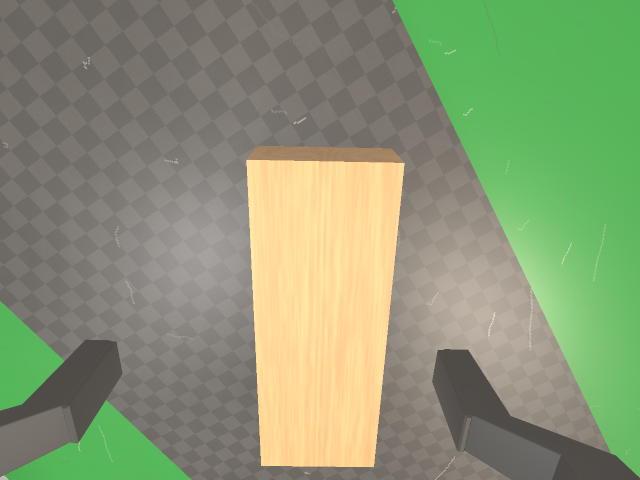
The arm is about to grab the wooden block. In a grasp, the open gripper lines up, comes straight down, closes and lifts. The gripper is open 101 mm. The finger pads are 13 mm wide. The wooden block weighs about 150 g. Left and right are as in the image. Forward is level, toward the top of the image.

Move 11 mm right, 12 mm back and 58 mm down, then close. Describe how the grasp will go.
It's held firmly, and lifts cleanly.

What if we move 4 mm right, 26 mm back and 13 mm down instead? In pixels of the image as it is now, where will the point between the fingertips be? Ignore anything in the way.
(294, 395)

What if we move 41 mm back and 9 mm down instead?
(284, 432)

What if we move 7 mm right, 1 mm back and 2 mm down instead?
(300, 360)

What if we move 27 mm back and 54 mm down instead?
(290, 331)
